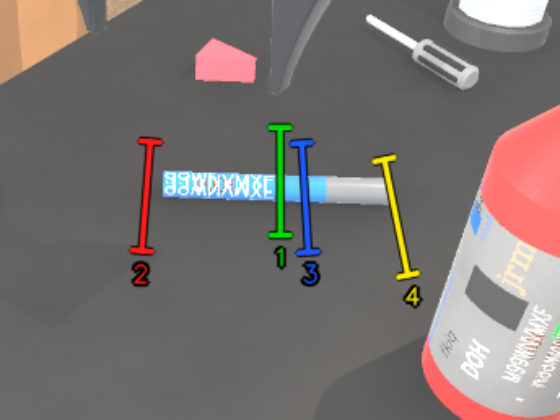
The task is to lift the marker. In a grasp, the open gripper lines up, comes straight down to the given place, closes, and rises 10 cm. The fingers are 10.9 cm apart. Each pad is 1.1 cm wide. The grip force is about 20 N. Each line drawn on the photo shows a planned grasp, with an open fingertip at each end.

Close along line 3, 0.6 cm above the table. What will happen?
It's held firmly, and lifts cleanly.
